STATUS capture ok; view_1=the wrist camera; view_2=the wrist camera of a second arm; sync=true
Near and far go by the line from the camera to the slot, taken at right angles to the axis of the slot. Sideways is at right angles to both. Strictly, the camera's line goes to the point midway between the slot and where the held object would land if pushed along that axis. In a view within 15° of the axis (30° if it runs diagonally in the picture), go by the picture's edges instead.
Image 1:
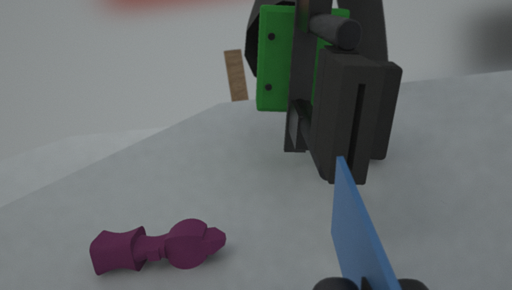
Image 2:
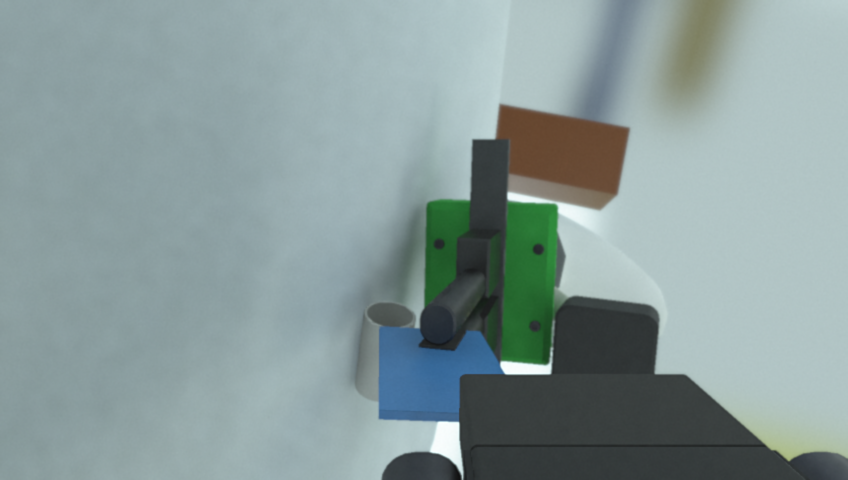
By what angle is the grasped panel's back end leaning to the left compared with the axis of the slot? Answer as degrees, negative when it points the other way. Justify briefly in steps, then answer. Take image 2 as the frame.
Tip at (455, 417)
30 mm back along its center line: (440, 369)
If it were straight, that would be at (449, 365)
The difference has a component of 9.4 px to the left
At about 3.92 px/mm, that's 9.4 / 3.92 = 2.4 mm
Its back end leans asin(2.4 / 30) = 5° that way, so its tip points to the right
So: 5
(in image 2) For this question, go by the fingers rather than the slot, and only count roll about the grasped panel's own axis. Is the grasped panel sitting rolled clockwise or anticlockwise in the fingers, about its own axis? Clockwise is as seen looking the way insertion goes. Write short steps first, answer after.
Across its tip, its midline runs from (378, 414) to (530, 420)
Square in the fingers, that would run from (378, 418) to (530, 417)
So it's rolled about 3° anticlockwise
So: Anticlockwise
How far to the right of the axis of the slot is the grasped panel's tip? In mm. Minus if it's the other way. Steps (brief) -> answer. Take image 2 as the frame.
Tip at (455, 417), slot at (573, 409)
Gap along the axis ≈ 8.1 mm
Pushed straight in, it lands at (457, 436)
Its miss has a component of 118.2 px to the left
Scale that way ≈ 5.24 px/mm
Offset = 118.2 / 5.24 = 22.6 mm
So: -22.6
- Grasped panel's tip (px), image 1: (336, 196)
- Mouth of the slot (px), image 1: (355, 129)
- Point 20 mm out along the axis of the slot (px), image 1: (374, 152)
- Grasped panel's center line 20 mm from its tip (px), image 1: (349, 234)
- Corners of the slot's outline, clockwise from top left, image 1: (358, 83), (366, 83), (352, 170), (345, 170)
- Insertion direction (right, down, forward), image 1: [-0.03, -0.38, 0.93]
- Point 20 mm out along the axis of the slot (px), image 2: (551, 370)
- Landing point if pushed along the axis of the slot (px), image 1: (331, 184)
